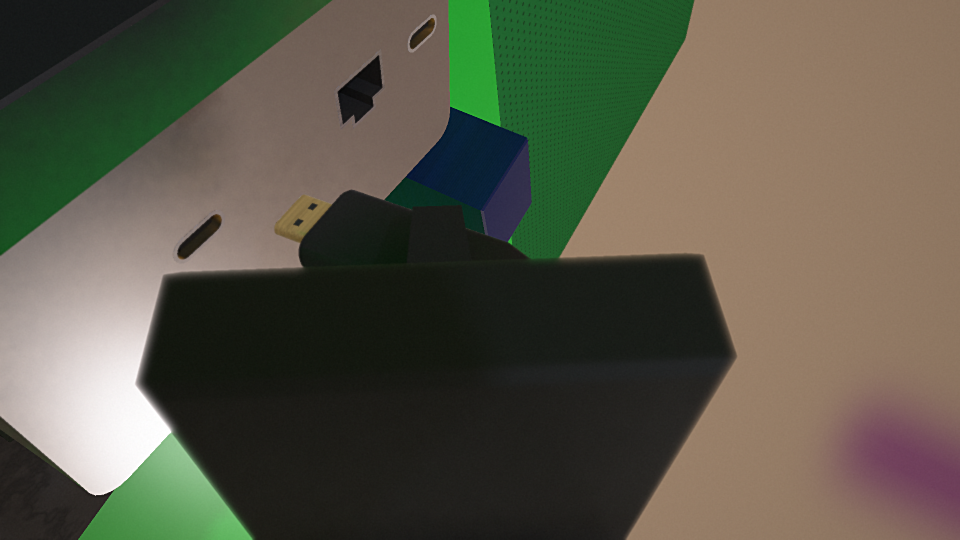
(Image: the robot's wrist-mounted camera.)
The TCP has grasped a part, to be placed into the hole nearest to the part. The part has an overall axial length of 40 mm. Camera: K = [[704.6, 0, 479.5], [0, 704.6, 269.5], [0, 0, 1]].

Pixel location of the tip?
(290, 213)
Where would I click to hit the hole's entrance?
(199, 236)
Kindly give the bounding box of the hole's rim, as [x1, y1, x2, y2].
[177, 214, 221, 259]
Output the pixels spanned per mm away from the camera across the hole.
4.4
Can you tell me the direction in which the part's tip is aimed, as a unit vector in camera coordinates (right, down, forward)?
[-0.89, -0.32, 0.33]
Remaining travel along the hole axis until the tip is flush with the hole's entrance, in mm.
9 mm
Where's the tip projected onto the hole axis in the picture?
(243, 259)
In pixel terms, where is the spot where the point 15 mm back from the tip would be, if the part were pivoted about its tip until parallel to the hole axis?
(370, 253)
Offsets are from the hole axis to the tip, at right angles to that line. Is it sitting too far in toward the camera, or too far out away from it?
Too far out away from it
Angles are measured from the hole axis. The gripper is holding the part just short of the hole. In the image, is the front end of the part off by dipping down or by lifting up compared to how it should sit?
down
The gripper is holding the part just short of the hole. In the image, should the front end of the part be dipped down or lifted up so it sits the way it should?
up
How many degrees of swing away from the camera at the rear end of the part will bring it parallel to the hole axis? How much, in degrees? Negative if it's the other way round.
+3
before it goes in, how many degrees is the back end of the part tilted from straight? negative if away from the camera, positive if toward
+3°
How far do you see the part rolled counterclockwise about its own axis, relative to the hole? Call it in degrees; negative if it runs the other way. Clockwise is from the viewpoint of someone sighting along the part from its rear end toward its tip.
0
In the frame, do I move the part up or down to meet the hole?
down
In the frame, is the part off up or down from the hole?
up
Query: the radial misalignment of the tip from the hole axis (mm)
10 mm
